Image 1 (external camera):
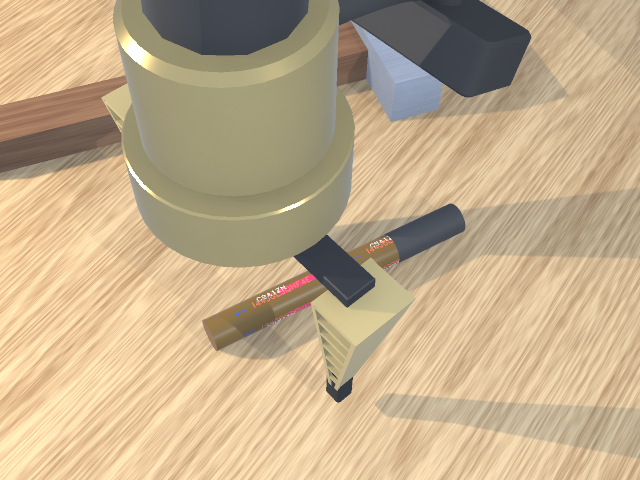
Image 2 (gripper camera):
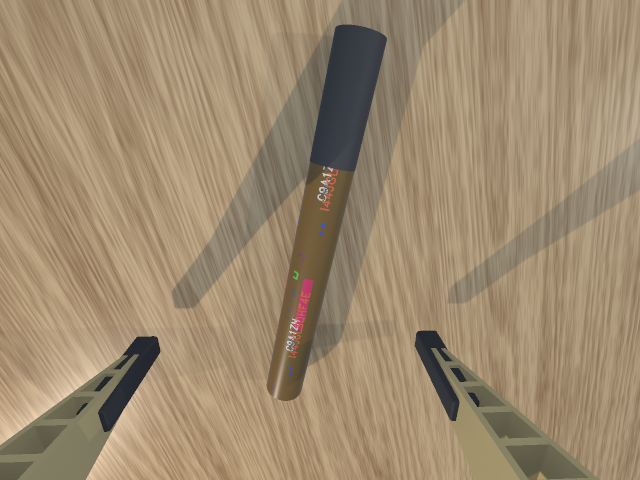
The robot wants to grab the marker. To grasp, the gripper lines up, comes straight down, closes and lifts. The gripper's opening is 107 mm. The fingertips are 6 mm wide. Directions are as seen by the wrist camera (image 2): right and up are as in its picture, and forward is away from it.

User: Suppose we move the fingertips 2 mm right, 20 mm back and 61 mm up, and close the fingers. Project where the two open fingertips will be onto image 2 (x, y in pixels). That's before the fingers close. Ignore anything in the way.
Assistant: [138, 189] and [437, 187]

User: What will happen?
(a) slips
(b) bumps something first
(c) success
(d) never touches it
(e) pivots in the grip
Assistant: c
